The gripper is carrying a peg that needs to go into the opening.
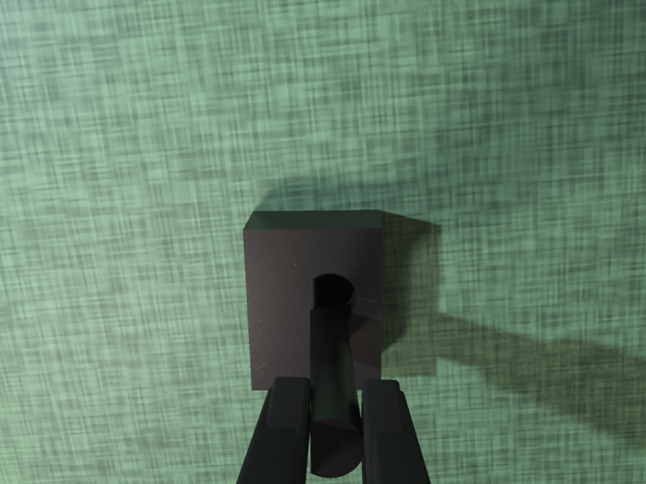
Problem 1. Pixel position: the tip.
(323, 329)
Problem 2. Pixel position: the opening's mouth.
(330, 299)
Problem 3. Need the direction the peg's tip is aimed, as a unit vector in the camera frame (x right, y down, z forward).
[-0.02, -0.28, 0.96]
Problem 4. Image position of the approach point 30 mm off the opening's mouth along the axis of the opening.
(327, 354)
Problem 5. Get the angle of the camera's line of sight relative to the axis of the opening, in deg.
21
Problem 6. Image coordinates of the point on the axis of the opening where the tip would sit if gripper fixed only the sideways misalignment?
(330, 299)
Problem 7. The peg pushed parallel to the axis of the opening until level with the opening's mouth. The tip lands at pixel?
(323, 328)
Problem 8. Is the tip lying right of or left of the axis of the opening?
left
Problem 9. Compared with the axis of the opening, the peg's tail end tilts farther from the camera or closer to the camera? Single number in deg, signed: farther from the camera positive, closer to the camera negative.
0
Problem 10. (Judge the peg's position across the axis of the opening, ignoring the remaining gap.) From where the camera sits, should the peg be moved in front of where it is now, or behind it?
in front
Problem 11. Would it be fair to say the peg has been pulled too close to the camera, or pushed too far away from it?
pushed
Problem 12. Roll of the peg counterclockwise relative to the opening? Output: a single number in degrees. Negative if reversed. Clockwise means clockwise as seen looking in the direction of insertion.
-2
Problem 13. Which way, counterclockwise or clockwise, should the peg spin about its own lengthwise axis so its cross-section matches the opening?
counterclockwise
